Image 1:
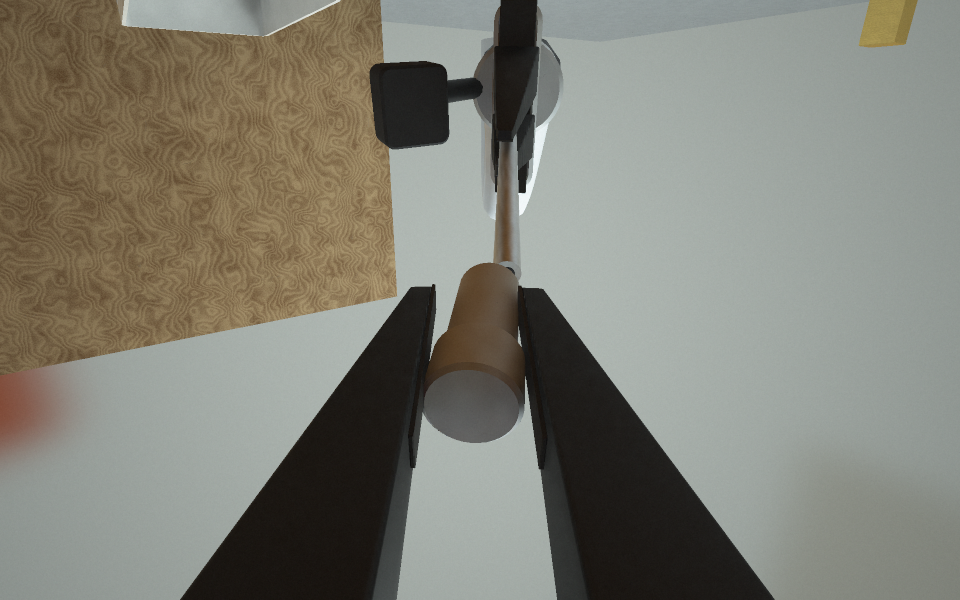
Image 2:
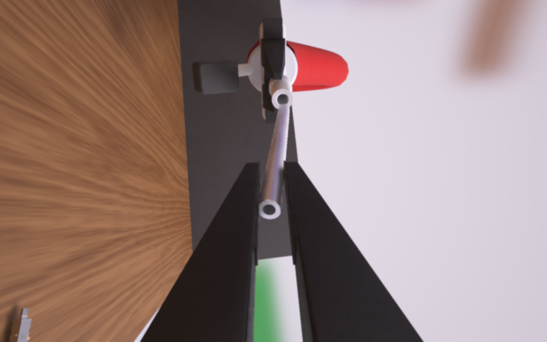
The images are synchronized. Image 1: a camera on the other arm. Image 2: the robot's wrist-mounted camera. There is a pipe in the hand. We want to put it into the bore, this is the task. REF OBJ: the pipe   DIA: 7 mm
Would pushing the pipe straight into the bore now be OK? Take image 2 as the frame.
No. Tilt the pipe's tail end 5° to the right and 3° further from the camera, pivoting on its tip. Move the pipe 3.5 mm nearer to the camera. Then push it straight in.
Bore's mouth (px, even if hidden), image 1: [489, 290]
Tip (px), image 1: [506, 273]
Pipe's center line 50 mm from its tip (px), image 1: [507, 191]
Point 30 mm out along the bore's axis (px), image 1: [497, 238]
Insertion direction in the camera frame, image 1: [-0.11, 0.49, -0.86]
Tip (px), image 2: [284, 109]
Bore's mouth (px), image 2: [282, 99]
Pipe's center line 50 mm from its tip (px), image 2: [279, 138]
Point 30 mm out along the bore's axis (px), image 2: [285, 114]
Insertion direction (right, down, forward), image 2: [-0.01, -0.50, 0.86]
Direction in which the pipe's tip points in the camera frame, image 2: [0.09, -0.46, 0.88]
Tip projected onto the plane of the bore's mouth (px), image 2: [283, 104]
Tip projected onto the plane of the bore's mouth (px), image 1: [505, 293]
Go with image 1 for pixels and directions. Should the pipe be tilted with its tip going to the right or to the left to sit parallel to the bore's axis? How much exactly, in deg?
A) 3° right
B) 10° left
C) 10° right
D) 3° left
D
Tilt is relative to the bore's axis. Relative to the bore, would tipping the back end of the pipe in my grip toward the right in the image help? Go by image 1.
Yes
